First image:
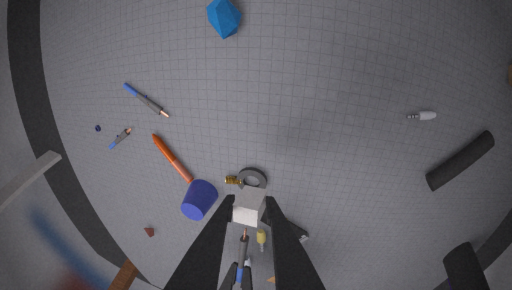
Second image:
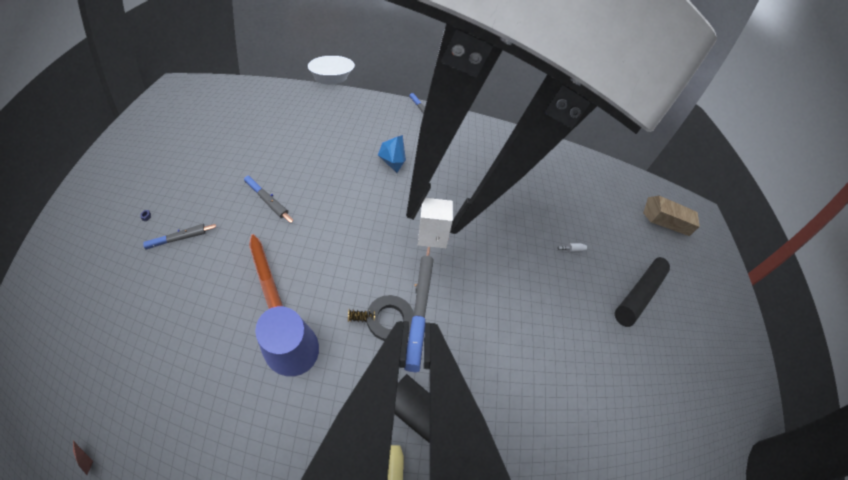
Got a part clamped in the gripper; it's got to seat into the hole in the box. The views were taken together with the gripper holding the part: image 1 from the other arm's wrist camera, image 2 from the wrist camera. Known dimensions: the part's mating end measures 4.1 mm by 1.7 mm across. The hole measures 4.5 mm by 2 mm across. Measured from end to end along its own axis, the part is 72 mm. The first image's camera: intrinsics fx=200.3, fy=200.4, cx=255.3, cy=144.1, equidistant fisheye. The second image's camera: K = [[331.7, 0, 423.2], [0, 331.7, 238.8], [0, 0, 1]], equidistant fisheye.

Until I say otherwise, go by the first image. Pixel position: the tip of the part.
[245, 228]
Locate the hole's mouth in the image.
[255, 210]
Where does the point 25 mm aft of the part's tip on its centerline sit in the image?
[243, 249]
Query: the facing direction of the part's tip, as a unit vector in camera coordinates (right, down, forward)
[0.12, -0.95, -0.28]
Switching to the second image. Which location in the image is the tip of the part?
[428, 247]
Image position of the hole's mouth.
[437, 238]
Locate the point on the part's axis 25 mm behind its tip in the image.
[424, 282]
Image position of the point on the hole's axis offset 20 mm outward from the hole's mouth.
[436, 266]
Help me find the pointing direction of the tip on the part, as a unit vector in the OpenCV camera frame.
[0.10, -0.63, 0.77]
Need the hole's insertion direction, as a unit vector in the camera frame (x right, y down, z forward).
[0.07, -0.75, 0.66]
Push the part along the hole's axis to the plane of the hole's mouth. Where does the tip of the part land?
[430, 229]
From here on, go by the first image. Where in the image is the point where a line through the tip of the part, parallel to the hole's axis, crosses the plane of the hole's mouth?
[245, 215]
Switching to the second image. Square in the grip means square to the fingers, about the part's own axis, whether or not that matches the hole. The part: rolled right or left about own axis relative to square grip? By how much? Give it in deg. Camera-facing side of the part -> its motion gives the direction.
Unclear from this view: probably between 20 degrees left and 29 degrees right. I'd look again from closer, or from another side.
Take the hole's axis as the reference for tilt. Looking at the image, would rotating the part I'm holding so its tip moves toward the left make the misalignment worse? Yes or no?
No
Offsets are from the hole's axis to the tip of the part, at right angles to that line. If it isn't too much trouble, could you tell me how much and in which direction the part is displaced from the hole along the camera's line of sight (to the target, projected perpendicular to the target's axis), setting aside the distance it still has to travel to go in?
8 mm toward the camera
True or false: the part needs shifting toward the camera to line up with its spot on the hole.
False
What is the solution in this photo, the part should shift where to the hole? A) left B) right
B
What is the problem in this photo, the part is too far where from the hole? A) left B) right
A
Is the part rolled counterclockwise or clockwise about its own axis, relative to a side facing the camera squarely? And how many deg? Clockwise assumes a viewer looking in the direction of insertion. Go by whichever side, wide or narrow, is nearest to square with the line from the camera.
Hard to tell from this view: probably between 18 degrees clockwise and 32 degrees counterclockwise. I'd look again from closer, or from another side.
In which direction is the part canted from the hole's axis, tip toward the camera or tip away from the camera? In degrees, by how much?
9 degrees away
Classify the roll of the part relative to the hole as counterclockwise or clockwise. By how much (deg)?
Unclear from this view: somewhere between 16 degrees clockwise and 33 degrees counterclockwise. I'd look again from closer, or from another side.
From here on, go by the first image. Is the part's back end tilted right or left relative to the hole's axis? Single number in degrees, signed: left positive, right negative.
6
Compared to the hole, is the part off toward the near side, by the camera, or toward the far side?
Toward the near side, 5 mm.
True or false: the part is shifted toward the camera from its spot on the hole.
True
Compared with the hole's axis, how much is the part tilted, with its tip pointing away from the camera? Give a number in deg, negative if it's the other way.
8
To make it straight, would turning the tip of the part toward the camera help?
Yes
